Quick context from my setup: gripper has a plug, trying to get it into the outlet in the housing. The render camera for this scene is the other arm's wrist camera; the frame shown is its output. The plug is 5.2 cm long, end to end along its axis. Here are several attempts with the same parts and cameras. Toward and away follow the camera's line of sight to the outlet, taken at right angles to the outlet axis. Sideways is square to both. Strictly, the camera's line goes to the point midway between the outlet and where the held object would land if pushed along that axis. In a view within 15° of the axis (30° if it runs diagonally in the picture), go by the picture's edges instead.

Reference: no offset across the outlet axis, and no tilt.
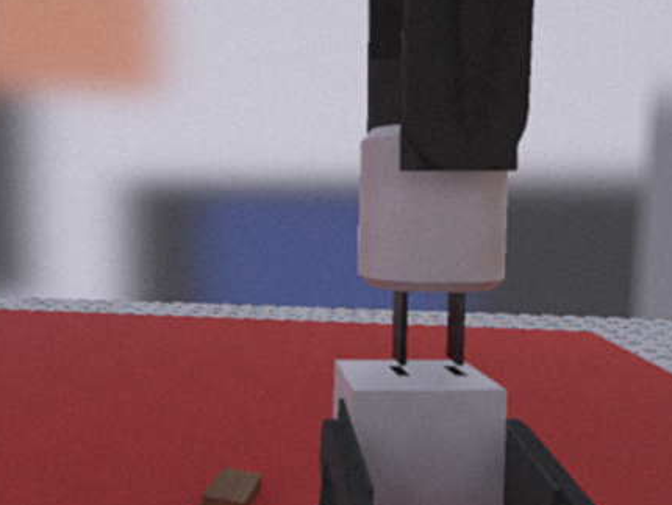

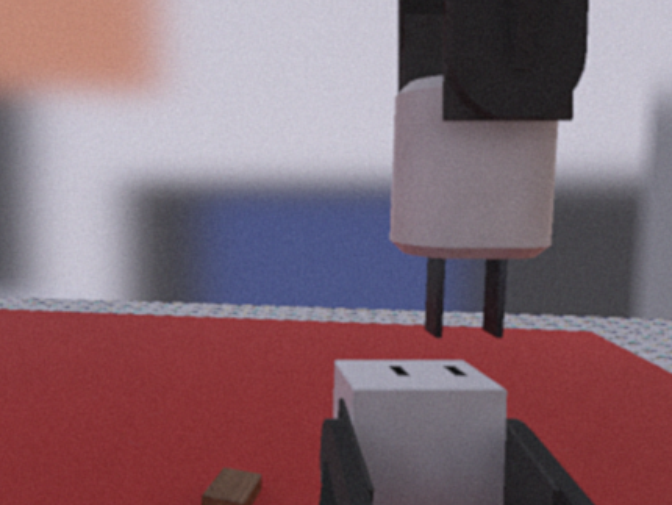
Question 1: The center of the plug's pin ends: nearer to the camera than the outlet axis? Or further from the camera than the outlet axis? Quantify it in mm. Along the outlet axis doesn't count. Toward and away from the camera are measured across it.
Nearer, 5.3 mm
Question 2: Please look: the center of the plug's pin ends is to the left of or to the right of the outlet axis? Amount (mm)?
Right, 7.2 mm
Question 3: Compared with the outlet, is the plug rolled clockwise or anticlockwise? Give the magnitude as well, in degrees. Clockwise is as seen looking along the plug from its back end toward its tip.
Anticlockwise, 0.7°
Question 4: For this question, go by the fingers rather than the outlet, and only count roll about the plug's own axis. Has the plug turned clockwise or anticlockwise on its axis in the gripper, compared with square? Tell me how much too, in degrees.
Anticlockwise, 0.7°
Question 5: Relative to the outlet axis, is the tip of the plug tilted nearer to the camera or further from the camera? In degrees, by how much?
Further, 2.2°
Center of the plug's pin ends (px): x=462, y=335
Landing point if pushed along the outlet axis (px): x=461, y=381
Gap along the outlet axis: 10.0 mm

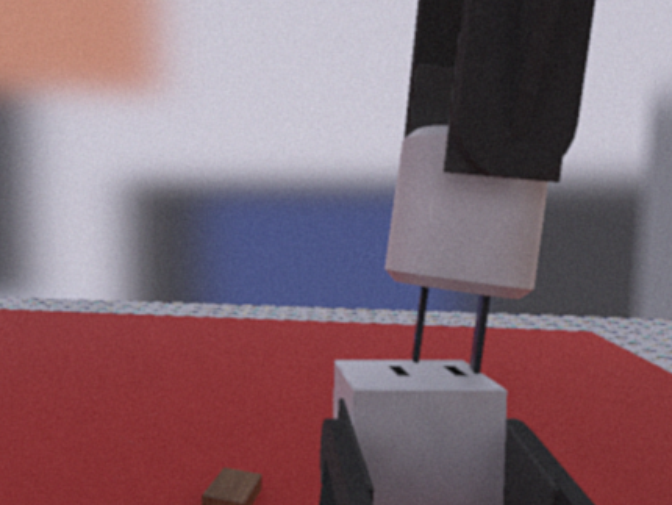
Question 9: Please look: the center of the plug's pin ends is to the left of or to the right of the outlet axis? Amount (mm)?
Right, 3.7 mm
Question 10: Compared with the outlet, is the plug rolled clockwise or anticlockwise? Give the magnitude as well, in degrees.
Clockwise, 16.5°
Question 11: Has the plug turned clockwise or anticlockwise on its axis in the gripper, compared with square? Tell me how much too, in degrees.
Clockwise, 16.7°
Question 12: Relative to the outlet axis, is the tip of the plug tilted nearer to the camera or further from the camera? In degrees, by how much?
Nearer, 6.0°
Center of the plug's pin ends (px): x=444, y=366
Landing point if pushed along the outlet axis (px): x=444, y=371
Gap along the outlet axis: 1.1 mm

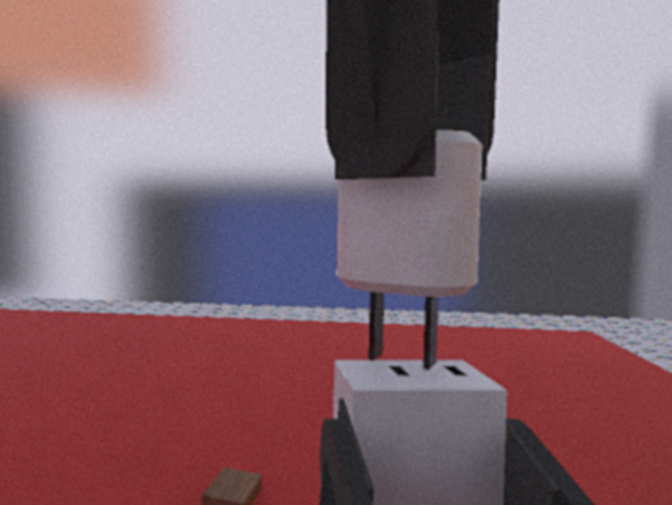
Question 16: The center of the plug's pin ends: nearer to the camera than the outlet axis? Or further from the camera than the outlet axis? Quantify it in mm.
Further, 2.5 mm
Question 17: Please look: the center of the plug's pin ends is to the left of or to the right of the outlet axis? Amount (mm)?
Left, 5.5 mm
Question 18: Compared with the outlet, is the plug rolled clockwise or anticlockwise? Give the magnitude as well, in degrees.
Clockwise, 33.9°
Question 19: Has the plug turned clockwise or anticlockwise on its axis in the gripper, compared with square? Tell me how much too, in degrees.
Anticlockwise, 12.1°
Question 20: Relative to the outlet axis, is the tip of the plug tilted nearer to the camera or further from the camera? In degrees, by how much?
Further, 0.1°
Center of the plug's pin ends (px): x=402, y=362
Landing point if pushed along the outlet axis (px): x=402, y=365
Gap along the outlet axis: 0.6 mm

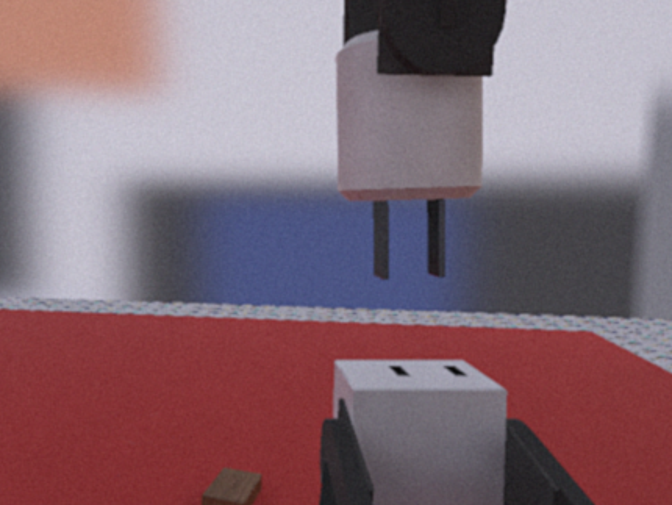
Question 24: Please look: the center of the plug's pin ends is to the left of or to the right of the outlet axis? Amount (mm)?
Left, 4.3 mm
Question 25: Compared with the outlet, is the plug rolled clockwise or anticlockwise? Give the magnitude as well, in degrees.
Anticlockwise, 3.4°
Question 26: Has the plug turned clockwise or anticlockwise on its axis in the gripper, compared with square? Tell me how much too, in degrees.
Anticlockwise, 0.1°
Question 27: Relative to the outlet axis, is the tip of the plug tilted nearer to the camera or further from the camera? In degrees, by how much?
Further, 0.9°
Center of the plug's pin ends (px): x=408, y=277
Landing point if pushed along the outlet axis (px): x=406, y=369
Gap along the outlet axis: 21.3 mm
